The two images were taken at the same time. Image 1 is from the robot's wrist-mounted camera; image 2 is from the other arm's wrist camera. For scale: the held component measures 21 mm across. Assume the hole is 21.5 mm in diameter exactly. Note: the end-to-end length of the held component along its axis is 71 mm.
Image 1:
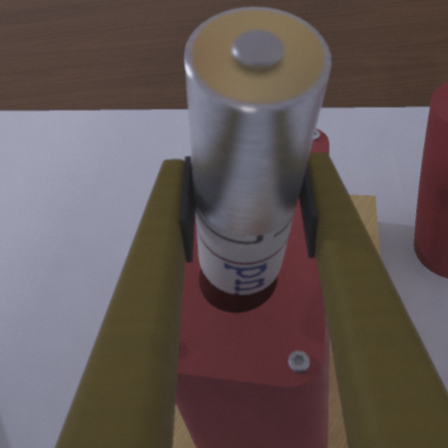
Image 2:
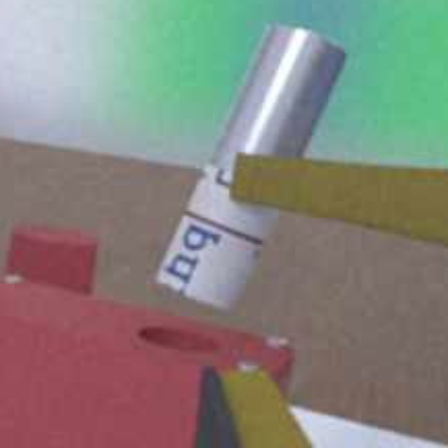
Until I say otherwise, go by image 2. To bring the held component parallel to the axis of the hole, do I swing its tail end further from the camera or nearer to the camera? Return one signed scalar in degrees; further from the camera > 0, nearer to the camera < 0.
-8
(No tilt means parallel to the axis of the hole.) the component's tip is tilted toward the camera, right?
yes
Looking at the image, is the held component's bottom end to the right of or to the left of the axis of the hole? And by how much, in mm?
1.8 mm right
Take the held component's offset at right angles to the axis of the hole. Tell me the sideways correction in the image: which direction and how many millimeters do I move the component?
Left, 1.8 mm
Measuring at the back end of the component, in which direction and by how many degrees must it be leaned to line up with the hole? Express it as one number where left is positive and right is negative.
+14°
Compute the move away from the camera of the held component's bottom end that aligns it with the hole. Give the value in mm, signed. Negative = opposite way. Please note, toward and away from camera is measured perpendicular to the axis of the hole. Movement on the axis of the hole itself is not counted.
-1.9
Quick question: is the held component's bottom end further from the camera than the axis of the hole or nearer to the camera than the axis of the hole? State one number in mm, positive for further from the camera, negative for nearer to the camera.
1.9
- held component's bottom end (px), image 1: (240, 253)
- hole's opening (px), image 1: (238, 275)
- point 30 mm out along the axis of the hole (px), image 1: (222, 199)
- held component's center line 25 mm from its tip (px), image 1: (244, 204)
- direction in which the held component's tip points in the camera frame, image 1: [-0.01, 0.64, 0.77]
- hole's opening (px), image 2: (179, 339)
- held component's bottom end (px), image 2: (193, 295)
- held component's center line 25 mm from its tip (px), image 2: (233, 206)
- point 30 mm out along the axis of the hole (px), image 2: (198, 227)
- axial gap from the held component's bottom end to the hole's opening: 11.8 mm
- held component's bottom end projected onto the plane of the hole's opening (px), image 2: (186, 338)
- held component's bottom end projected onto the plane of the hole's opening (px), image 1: (245, 280)
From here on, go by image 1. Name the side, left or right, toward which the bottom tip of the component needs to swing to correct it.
right
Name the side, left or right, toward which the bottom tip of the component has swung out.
left
